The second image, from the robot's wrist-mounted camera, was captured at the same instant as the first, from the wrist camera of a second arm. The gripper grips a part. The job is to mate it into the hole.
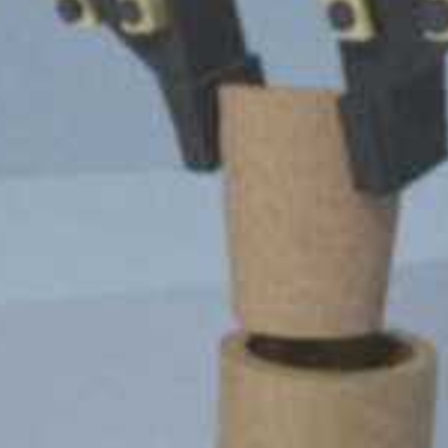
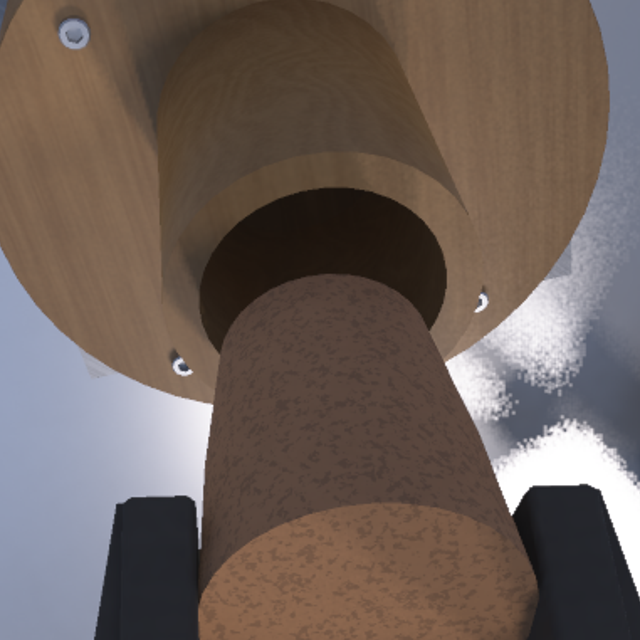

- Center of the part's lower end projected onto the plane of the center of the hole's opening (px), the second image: (318, 334)
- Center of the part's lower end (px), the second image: (325, 363)
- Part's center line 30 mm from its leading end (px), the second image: (358, 570)

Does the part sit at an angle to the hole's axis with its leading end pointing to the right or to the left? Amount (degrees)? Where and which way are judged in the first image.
Right, 1°
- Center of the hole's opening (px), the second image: (322, 297)
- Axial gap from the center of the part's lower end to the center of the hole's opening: 5 mm
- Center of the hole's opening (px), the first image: (329, 347)
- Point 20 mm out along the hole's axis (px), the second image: (350, 418)
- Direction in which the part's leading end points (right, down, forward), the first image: [-0.05, 0.98, 0.21]
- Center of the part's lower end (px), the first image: (308, 321)

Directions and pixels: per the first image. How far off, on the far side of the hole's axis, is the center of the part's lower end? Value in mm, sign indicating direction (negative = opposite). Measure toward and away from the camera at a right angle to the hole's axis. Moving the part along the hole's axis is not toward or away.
-4

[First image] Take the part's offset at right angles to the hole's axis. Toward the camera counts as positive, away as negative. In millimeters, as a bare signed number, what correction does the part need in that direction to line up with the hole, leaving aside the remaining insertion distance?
-4
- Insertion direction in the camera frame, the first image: [-0.06, 0.96, 0.26]
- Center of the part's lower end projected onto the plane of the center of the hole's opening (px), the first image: (307, 352)
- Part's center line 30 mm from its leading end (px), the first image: (314, 128)

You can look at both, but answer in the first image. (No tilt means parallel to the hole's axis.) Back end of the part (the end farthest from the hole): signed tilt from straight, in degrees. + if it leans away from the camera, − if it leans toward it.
3°

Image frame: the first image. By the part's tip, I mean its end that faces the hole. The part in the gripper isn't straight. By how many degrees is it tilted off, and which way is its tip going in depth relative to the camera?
3°, tip toward the camera
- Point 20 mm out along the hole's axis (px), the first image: (335, 225)

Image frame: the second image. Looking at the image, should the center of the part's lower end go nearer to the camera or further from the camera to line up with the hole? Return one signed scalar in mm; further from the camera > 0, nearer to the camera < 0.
-5

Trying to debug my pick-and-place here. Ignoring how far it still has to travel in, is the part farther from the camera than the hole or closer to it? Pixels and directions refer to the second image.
Farther

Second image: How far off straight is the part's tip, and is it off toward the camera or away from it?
2°, away from the camera

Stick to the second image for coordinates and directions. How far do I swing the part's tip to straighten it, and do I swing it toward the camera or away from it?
2°, toward the camera
